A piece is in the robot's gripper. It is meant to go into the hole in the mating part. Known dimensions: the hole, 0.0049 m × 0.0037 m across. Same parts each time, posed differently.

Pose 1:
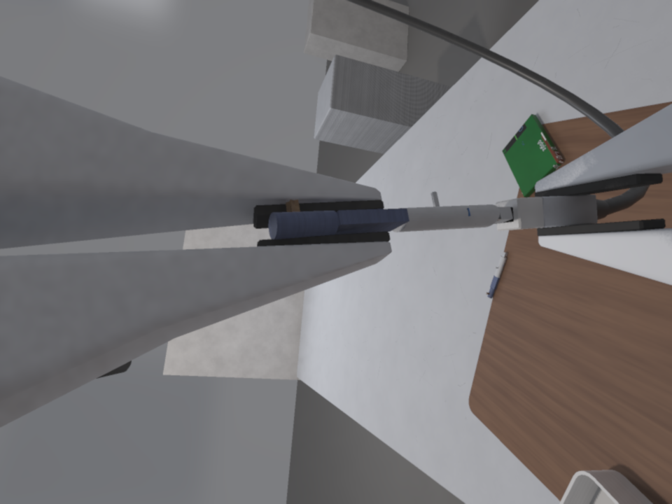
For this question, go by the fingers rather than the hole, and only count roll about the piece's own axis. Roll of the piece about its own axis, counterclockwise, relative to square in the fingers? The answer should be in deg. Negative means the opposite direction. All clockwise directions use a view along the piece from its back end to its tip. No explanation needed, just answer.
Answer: -5
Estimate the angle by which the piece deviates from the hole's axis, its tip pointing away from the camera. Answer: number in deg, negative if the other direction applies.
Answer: +8
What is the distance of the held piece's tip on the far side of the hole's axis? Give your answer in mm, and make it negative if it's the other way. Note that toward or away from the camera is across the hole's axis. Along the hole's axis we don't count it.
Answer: 0
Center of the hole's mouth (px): x=506, y=215
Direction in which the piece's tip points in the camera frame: [0.92, -0.07, 0.39]
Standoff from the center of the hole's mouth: 0 mm

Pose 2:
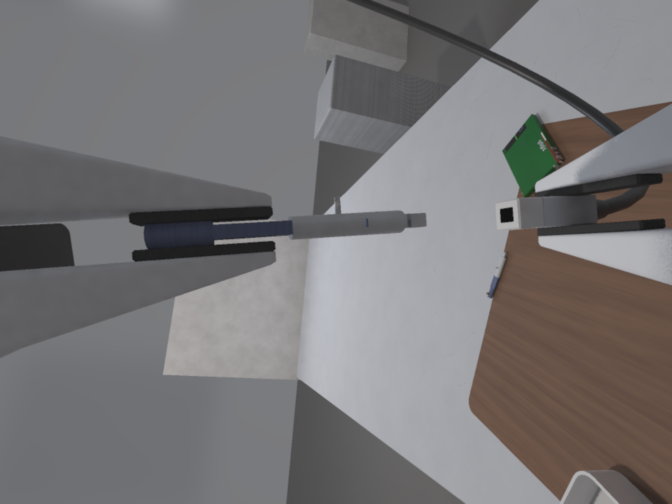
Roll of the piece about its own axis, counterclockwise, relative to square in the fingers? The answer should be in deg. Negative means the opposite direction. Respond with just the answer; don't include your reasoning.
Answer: 0
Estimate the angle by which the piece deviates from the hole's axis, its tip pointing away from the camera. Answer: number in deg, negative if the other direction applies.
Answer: 0
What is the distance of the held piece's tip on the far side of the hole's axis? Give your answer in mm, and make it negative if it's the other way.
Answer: 0
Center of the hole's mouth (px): x=506, y=215
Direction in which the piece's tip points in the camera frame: [0.96, -0.08, 0.26]
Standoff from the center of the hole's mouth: 23 mm
